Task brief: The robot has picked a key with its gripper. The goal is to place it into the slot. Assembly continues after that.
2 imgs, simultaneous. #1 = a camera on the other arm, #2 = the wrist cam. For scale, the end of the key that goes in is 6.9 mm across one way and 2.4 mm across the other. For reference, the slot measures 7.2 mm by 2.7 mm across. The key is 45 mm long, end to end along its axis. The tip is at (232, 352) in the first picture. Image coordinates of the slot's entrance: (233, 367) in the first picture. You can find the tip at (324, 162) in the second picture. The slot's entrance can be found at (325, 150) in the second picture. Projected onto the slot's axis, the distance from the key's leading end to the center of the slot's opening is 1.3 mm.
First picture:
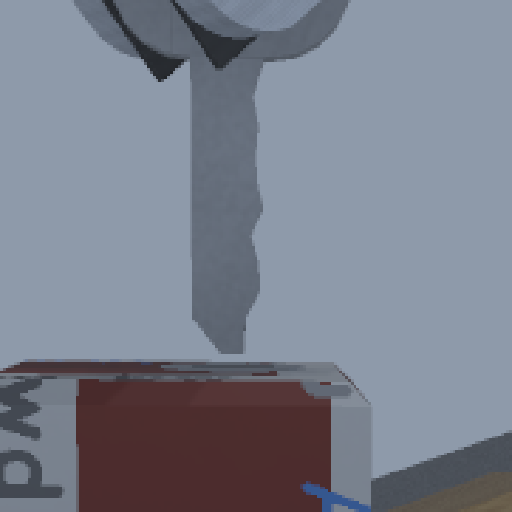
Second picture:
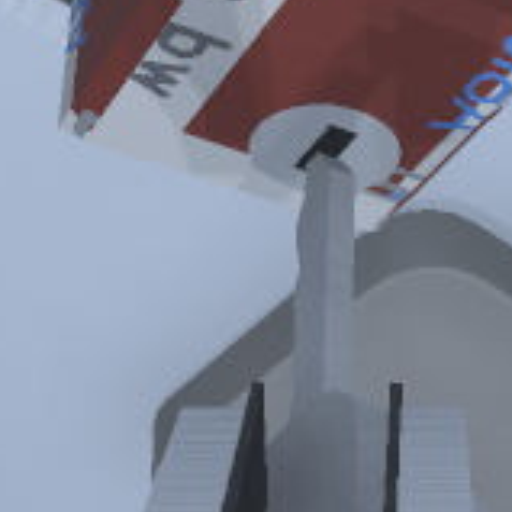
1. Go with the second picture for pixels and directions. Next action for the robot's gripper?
It's lined up and straight, so slide it straight in.
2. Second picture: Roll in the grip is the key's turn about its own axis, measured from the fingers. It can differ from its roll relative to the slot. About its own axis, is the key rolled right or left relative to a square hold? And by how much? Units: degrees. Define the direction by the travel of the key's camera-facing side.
Right, 30.1°
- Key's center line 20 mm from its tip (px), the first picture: (231, 116)
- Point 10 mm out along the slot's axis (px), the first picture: (232, 251)
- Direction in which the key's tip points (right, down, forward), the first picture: [-0.01, 0.98, 0.19]
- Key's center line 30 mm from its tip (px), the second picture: (314, 481)
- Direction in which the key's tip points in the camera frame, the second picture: [-0.01, -0.90, 0.44]
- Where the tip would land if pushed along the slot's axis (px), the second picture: (325, 150)
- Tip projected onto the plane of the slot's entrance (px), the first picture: (232, 367)
